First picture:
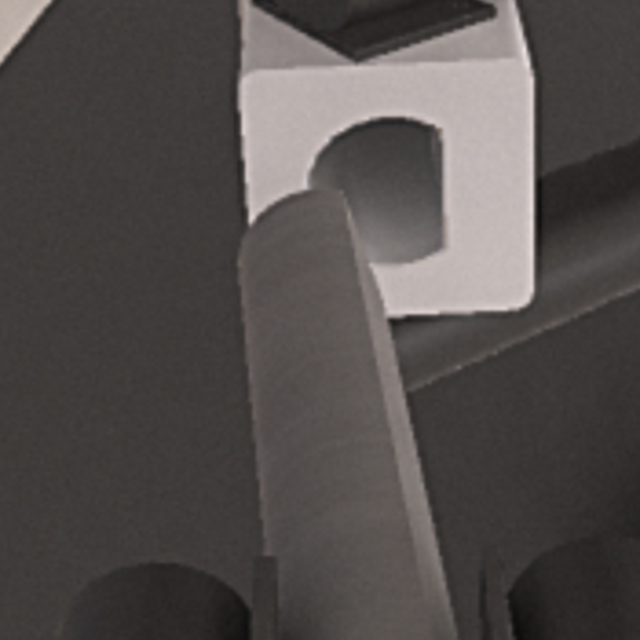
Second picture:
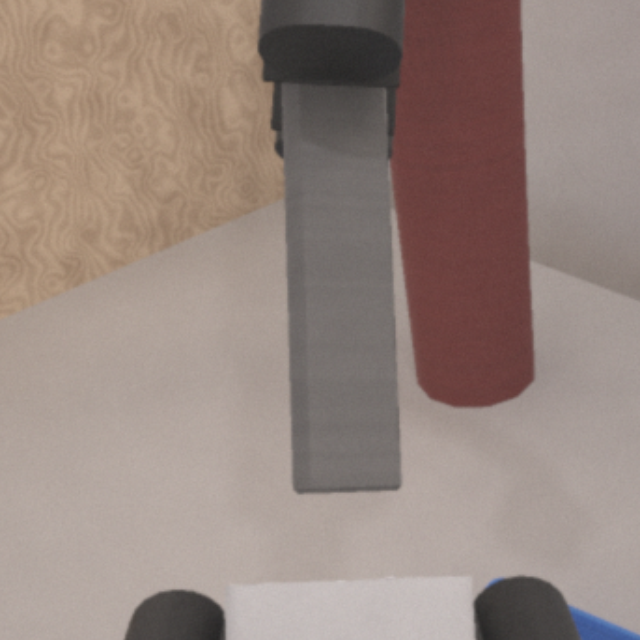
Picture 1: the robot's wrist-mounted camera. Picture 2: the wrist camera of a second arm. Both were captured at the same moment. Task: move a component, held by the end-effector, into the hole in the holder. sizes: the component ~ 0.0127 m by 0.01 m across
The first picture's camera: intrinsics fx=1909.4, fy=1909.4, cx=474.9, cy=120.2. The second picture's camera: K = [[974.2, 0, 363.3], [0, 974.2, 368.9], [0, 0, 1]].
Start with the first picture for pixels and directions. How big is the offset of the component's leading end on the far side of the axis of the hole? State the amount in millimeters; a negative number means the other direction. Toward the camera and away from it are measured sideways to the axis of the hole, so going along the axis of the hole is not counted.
-0.2
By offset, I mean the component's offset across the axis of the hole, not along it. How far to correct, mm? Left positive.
-6.1 mm
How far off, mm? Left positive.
6.1 mm
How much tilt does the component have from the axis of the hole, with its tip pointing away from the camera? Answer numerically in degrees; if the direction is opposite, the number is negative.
0
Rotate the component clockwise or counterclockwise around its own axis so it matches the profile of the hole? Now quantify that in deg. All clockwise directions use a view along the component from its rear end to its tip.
clockwise, 16°
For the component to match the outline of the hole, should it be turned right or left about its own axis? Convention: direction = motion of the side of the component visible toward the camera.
right
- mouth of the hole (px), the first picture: (390, 194)
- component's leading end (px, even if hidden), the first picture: (318, 255)
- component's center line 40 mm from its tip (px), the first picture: (374, 585)
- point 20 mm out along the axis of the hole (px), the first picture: (400, 322)
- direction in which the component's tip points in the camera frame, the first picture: [-0.16, -0.44, 0.89]
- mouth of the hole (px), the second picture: (348, 580)
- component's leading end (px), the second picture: (347, 492)
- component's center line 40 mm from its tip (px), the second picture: (336, 159)
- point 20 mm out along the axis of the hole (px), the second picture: (342, 397)
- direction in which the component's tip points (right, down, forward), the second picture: [0.04, 0.99, -0.13]
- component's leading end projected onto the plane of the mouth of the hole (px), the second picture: (350, 580)
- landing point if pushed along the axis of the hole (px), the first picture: (318, 195)
